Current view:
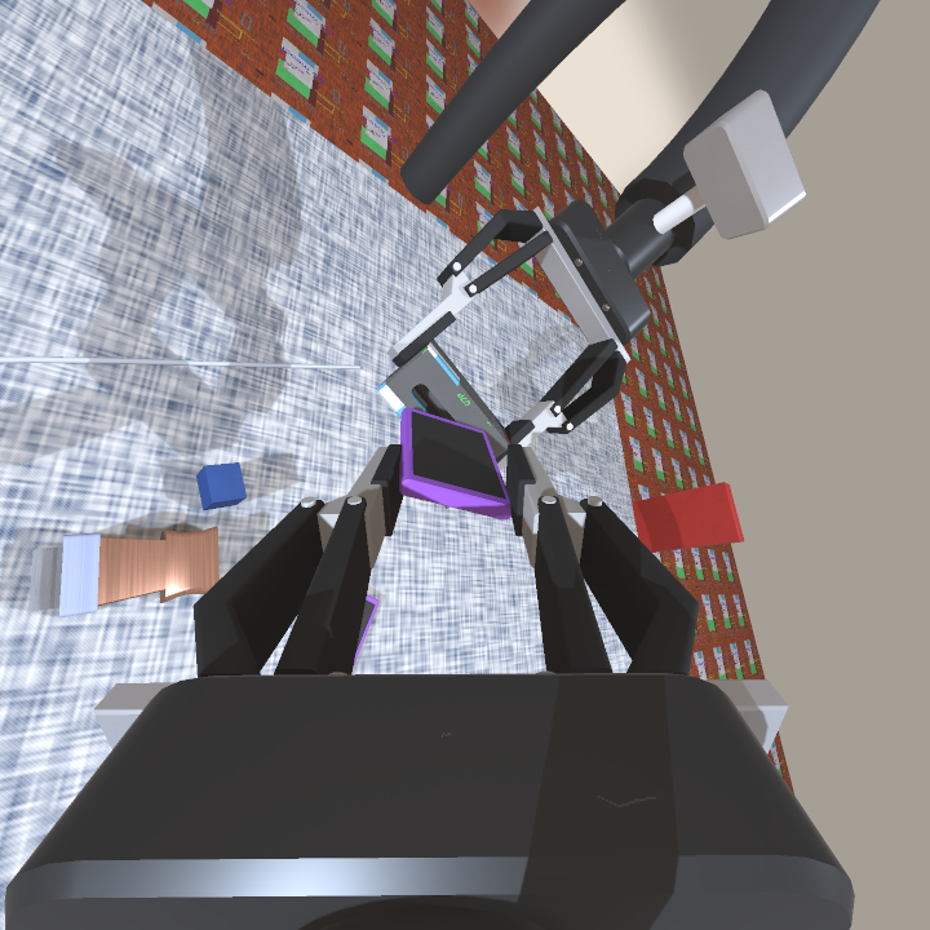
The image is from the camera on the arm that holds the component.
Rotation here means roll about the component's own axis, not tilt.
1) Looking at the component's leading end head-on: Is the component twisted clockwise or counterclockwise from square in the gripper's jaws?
counterclockwise
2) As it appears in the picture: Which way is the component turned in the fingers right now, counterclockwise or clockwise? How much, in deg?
clockwise, 22°
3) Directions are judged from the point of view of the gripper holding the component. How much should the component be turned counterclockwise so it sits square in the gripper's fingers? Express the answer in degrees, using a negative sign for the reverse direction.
22
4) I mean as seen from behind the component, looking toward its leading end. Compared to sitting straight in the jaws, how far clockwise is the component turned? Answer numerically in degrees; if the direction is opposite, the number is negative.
22
